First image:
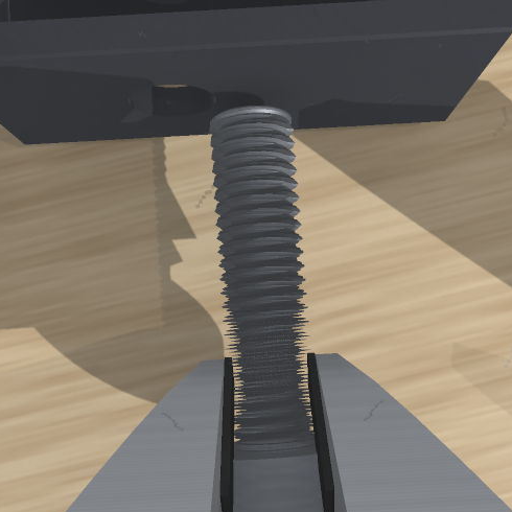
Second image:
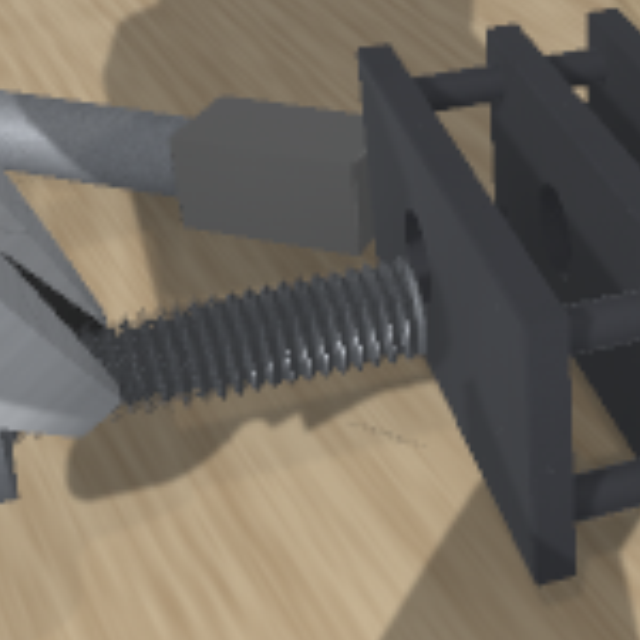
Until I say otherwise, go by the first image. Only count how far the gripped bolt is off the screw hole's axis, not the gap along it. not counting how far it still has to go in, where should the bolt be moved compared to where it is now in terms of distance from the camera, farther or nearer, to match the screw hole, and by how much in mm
farther, 1.0 mm

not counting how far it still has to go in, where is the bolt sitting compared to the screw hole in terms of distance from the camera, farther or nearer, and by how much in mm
nearer, 1.0 mm

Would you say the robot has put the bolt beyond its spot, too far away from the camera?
No

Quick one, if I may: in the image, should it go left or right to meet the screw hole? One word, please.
left
